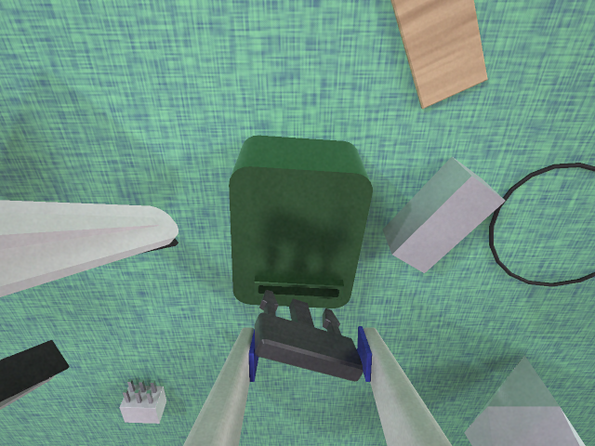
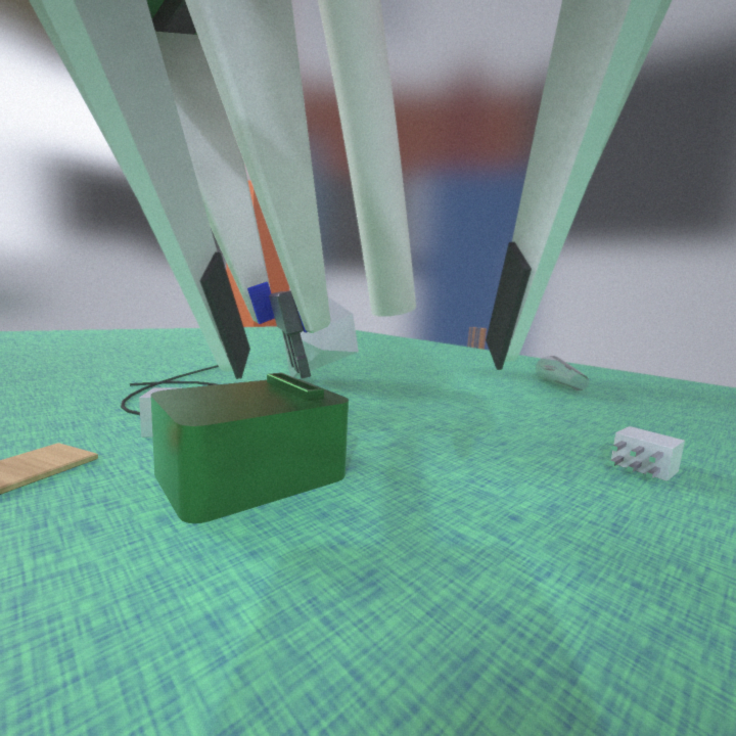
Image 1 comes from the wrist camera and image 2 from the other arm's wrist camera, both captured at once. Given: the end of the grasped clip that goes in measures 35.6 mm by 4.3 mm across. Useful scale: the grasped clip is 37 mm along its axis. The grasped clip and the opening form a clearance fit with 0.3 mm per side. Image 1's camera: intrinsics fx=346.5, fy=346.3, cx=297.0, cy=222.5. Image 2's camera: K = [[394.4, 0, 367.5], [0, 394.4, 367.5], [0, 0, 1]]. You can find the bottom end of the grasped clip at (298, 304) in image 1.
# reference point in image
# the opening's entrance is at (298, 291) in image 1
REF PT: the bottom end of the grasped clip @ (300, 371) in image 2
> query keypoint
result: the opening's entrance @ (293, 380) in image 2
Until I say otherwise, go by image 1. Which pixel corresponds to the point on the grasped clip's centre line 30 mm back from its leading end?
(308, 349)
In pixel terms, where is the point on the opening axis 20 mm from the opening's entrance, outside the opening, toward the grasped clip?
(299, 326)
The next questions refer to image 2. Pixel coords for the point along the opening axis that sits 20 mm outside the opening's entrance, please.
(294, 338)
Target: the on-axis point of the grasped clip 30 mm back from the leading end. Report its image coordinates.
(284, 308)
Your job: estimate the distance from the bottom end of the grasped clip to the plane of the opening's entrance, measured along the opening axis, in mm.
4.4 mm
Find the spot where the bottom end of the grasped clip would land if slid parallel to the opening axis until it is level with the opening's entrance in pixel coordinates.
(300, 380)
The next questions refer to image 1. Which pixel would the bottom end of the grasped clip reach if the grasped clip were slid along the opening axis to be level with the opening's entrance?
(298, 297)
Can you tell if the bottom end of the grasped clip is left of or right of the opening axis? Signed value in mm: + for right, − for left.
-0.3
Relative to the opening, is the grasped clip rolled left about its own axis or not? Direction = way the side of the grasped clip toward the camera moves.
no
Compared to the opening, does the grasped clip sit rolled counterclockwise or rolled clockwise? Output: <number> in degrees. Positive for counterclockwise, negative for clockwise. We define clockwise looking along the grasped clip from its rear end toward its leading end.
-20
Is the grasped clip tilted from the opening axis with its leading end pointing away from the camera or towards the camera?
away
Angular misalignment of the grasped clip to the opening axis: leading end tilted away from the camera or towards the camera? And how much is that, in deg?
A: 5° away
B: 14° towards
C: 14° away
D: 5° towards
C
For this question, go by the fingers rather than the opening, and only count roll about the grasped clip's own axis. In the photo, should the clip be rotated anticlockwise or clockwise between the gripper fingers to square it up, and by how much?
It should be rotated 23° anticlockwise between the fingers.
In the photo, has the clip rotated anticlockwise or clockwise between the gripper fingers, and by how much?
It has rotated 23° clockwise between the fingers.
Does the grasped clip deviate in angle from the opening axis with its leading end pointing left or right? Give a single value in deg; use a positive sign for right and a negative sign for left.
-7
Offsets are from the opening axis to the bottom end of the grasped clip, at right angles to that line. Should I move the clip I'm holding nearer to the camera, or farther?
I should move it nearer.
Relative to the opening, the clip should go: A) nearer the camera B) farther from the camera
A
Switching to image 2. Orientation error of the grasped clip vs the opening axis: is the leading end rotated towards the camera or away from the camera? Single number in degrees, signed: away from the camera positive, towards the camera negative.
2
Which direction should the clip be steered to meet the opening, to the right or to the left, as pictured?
It should be steered to the left.
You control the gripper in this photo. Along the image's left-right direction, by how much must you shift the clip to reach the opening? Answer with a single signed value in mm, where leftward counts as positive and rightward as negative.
+3.1 mm
